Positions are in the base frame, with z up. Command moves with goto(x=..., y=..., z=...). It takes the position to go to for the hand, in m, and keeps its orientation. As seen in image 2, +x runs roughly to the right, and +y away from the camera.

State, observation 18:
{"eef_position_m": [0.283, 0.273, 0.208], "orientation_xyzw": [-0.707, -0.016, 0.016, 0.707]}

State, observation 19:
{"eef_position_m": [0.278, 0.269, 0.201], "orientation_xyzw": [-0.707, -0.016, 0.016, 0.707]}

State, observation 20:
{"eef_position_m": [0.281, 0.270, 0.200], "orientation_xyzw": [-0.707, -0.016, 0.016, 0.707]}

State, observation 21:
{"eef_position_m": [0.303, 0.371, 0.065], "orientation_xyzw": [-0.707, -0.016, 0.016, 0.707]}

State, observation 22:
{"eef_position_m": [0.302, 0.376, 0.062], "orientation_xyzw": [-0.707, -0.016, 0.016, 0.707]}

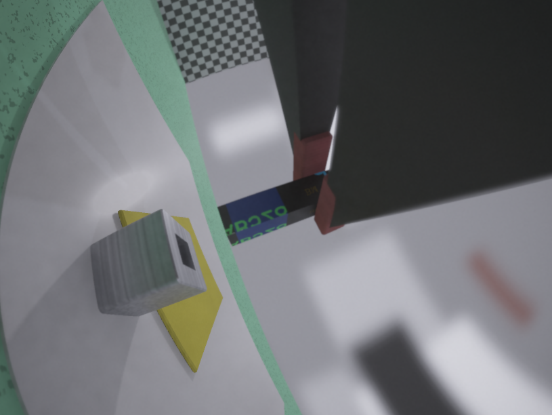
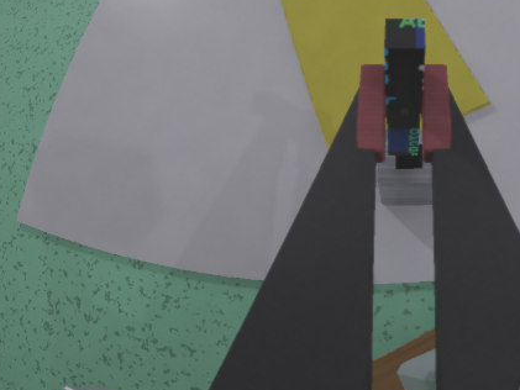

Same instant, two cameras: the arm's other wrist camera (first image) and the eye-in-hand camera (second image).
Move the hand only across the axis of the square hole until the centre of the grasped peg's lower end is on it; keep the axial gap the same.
goto(x=0.304, y=0.377, z=0.062)
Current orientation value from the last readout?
[-0.707, -0.016, 0.016, 0.707]
